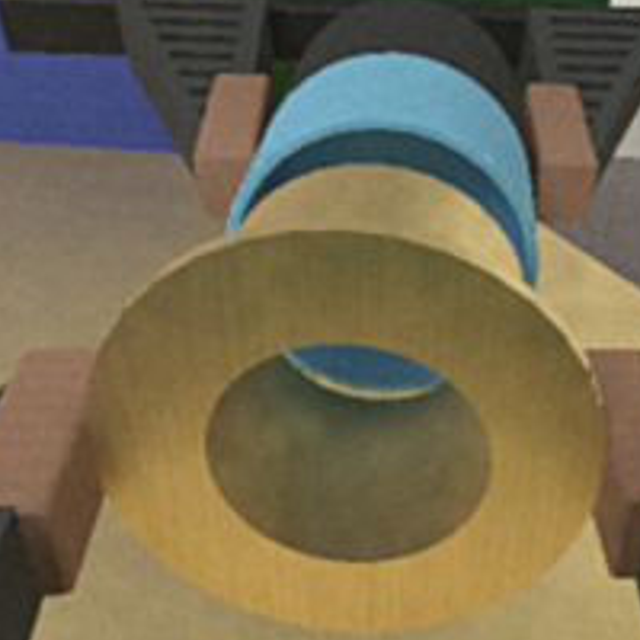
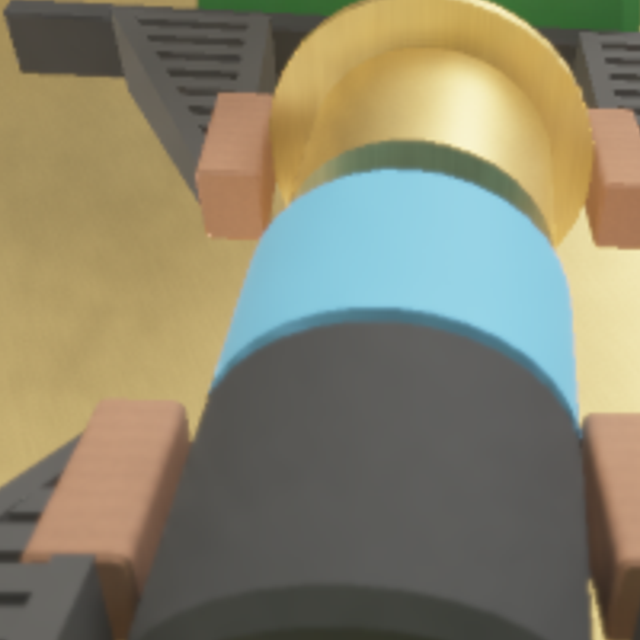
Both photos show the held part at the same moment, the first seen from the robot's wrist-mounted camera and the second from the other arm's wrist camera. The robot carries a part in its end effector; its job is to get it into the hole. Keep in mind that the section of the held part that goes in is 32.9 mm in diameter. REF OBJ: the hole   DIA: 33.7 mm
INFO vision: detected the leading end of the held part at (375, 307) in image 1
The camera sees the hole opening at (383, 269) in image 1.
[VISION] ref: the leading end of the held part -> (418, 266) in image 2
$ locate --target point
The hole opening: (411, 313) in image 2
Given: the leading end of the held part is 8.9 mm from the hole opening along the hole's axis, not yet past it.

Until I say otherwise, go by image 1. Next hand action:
It's lined up and straight, so push it straight in.
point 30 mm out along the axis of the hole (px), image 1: (359, 429)
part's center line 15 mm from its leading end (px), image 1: (362, 388)
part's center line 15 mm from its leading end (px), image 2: (427, 199)
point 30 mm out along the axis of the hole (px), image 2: (428, 174)
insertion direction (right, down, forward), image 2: [0.00, 0.73, -0.68]
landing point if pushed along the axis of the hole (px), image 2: (413, 312)
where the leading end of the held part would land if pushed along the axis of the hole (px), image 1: (381, 268)
